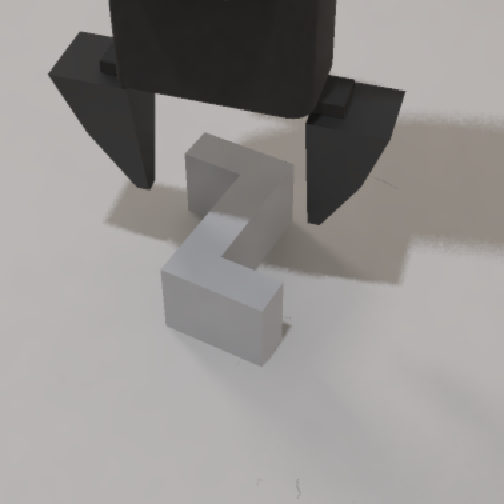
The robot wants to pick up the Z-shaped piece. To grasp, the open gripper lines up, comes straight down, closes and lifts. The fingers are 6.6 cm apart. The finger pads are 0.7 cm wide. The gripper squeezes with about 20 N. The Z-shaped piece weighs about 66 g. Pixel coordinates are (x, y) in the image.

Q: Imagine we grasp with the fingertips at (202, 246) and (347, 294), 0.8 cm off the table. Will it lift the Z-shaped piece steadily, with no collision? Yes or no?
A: Yes
